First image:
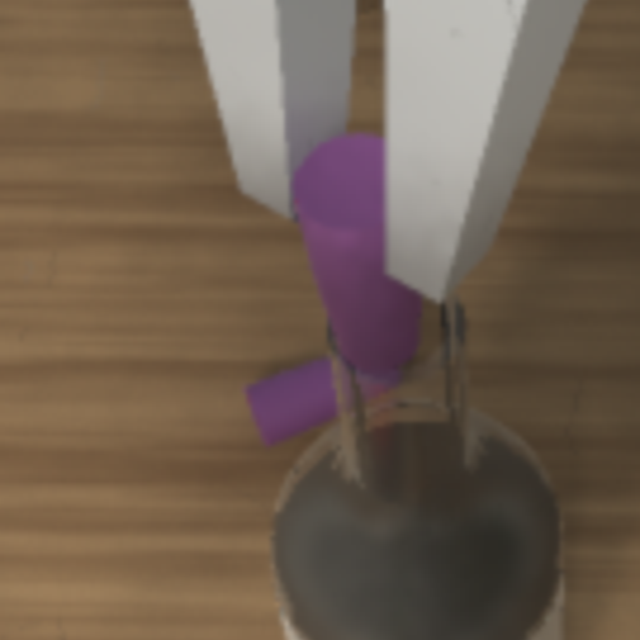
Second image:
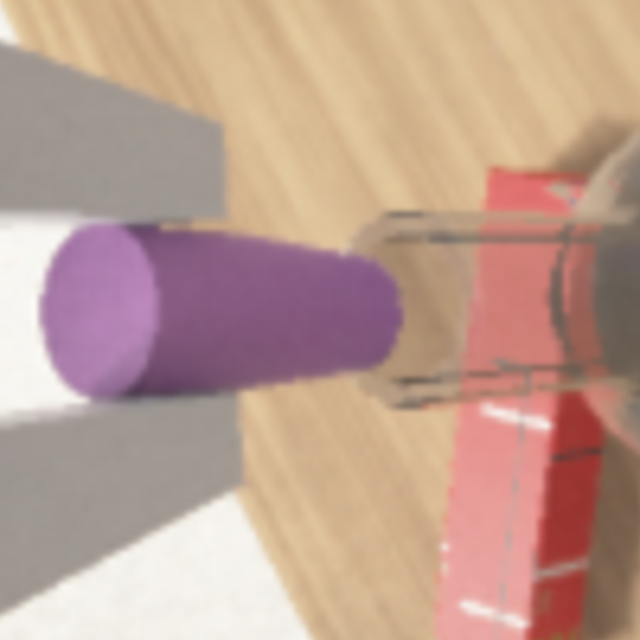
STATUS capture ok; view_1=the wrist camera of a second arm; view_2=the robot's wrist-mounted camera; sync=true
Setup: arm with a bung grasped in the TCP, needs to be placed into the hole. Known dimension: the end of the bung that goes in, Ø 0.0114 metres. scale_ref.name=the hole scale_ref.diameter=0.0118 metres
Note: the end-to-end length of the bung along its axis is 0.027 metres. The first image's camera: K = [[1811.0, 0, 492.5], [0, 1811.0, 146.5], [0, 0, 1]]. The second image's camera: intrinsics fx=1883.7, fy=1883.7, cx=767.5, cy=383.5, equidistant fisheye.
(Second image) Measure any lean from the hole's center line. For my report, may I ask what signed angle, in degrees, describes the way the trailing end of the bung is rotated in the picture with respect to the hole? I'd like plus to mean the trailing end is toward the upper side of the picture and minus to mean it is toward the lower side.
+3°

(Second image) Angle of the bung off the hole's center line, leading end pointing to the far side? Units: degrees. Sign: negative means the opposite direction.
0

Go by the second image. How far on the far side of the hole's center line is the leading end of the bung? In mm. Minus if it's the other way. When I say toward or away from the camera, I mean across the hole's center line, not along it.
3

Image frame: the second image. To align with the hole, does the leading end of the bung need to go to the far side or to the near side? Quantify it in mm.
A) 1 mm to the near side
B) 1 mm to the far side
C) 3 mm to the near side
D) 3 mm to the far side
C

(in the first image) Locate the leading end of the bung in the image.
[379, 337]

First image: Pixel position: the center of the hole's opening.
[396, 323]

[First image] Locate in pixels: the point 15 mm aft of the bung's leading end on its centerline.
[365, 256]

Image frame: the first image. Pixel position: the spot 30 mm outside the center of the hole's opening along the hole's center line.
[380, 158]

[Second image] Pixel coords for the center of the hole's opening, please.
[401, 310]

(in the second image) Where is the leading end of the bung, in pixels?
[357, 313]

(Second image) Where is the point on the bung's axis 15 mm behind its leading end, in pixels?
[223, 312]

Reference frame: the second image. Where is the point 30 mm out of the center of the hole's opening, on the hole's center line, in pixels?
[114, 326]

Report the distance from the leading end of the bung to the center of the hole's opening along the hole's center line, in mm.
2 mm

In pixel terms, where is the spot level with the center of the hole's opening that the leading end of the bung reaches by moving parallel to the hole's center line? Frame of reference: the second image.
[369, 313]

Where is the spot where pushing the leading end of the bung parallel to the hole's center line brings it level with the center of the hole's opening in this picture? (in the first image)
[379, 344]
